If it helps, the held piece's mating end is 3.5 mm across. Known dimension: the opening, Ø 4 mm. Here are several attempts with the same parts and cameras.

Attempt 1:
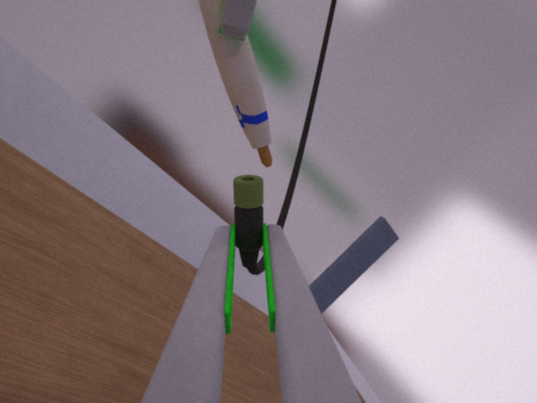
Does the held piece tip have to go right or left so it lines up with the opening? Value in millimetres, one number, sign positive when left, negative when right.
+6.1
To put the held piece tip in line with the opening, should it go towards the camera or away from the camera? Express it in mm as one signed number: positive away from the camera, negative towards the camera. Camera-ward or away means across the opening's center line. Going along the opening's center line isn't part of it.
-1.4
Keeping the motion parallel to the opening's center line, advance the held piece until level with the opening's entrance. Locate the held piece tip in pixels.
(268, 177)
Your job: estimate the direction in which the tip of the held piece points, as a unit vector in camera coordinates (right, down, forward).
[0.29, 0.88, 0.38]

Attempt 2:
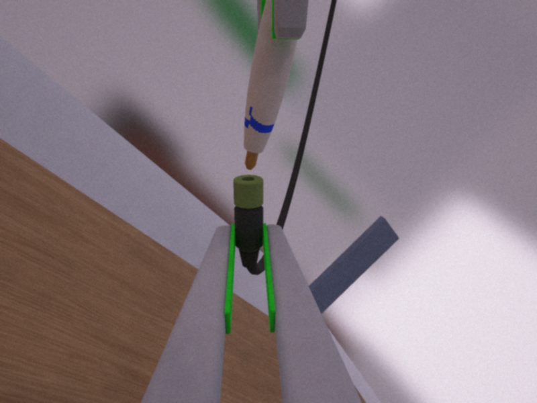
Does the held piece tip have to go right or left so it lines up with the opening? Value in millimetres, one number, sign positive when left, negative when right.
+0.3
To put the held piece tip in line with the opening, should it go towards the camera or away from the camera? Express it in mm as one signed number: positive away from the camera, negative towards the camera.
-2.7
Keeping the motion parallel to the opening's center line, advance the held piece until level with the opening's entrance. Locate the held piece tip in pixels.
(249, 176)
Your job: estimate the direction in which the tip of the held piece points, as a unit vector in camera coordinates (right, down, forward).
[-0.22, 0.82, 0.53]

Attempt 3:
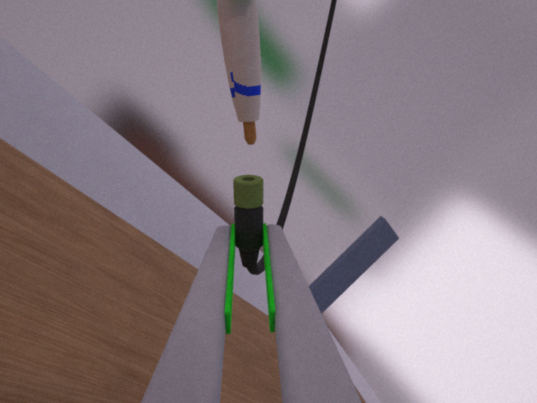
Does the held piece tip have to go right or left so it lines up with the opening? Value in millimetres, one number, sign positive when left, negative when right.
+1.0
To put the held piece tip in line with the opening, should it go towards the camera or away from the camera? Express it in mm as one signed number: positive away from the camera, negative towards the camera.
-0.5
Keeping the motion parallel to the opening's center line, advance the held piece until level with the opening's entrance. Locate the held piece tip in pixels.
(251, 178)
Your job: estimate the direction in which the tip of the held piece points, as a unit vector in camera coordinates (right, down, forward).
[0.08, 0.93, 0.36]

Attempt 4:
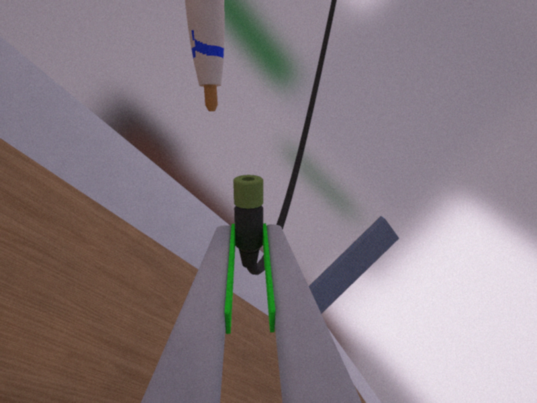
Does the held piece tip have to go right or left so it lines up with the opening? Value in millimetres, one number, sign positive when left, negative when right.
-9.9
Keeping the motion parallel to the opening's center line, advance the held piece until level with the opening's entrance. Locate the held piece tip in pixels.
(215, 179)
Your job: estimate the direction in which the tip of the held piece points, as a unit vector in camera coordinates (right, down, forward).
[0.03, 0.98, 0.19]

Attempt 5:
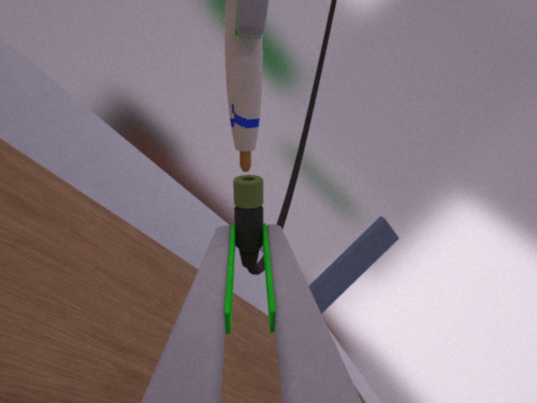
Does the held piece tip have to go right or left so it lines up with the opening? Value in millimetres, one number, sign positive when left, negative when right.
-0.8
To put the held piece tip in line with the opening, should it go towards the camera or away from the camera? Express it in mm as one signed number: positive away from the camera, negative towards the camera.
-1.7
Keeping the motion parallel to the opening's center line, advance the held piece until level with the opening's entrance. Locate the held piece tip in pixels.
(245, 177)
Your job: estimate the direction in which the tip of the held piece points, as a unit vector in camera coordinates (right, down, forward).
[-0.01, 0.93, 0.36]

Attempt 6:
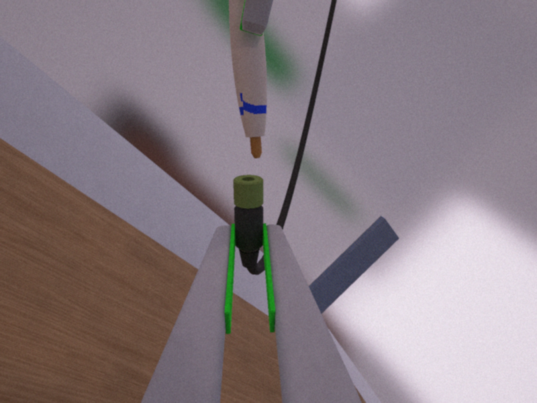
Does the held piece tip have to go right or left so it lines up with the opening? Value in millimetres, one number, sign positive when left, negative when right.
+2.8
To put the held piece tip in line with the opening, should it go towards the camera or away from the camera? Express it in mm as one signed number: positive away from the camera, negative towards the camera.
-8.3
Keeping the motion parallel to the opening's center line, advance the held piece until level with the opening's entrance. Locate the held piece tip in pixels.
(257, 171)
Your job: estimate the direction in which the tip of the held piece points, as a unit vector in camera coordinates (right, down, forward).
[0.07, 0.97, 0.24]

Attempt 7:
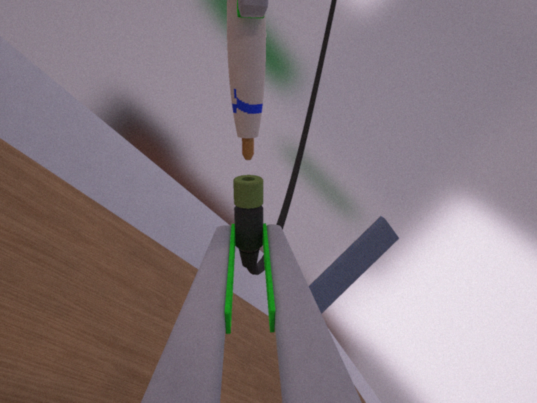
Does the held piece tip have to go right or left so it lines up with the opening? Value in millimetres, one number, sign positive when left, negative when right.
0.0
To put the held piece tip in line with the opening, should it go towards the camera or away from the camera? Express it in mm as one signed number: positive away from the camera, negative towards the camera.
0.0
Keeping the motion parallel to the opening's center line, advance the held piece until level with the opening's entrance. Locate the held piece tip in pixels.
(248, 178)
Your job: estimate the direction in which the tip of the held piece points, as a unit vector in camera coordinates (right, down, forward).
[-0.01, 0.93, 0.36]

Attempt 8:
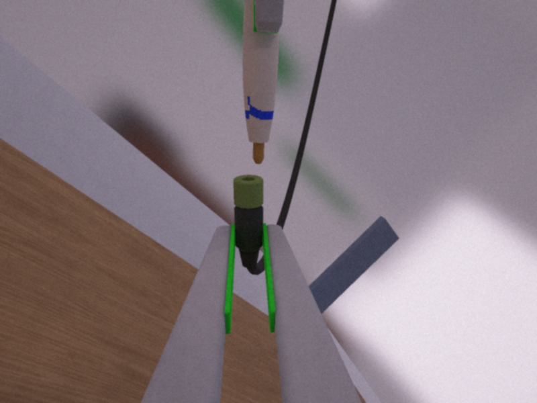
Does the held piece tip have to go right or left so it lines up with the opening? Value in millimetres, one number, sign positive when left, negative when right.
+3.1
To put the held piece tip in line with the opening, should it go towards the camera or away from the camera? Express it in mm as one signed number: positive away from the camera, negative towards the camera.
-4.5
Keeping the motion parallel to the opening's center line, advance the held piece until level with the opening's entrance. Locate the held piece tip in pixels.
(258, 174)
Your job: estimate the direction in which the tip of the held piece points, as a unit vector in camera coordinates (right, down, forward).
[-0.03, 0.95, 0.32]
